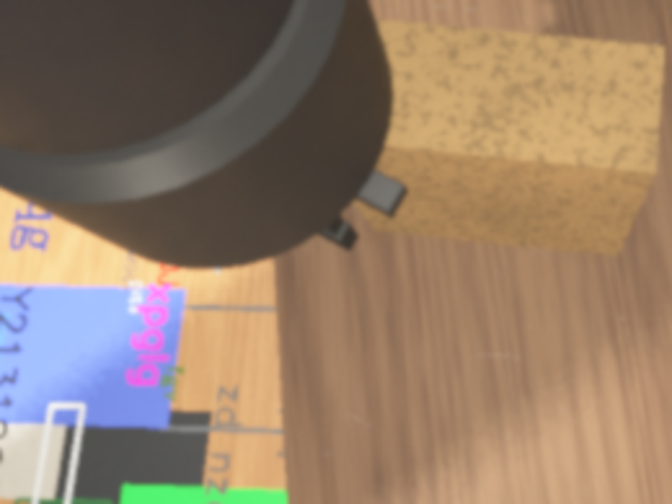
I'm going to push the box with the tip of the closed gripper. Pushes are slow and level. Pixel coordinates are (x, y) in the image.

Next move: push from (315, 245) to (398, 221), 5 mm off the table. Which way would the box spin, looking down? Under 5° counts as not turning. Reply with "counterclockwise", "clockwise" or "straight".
straight
